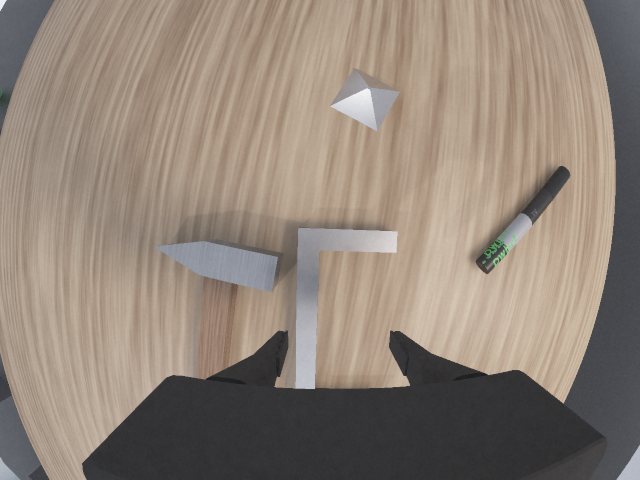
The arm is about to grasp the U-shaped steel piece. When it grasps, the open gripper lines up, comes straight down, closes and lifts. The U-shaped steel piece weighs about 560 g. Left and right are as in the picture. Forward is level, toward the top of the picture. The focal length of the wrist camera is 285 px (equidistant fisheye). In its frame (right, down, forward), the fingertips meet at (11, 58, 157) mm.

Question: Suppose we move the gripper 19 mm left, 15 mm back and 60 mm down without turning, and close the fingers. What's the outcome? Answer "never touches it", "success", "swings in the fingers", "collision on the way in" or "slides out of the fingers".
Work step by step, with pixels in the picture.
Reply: Open fingertips: (273, 325) and (348, 327)
Their height above the table: 8 mm
Way in: clear.
The fingers overlap it by 10 mm from their tips.
Width at the pads: 15 mm
Once gripped, the pads press on it head-on.
Weight: about 560 g
Center of mass: (326, 328), 15 mm horizontally from the middle of where it's gripped
The pads can hold that.
Answer: success

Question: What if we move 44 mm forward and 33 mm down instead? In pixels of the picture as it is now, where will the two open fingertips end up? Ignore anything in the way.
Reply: (293, 256) and (381, 257)

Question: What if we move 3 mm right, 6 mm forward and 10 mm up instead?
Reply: (290, 335) and (398, 335)

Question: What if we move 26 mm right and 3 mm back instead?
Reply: (333, 344) and (430, 341)

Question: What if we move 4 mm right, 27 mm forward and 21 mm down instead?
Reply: (297, 286) and (390, 286)

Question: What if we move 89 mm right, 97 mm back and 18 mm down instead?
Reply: (410, 434) and (475, 423)
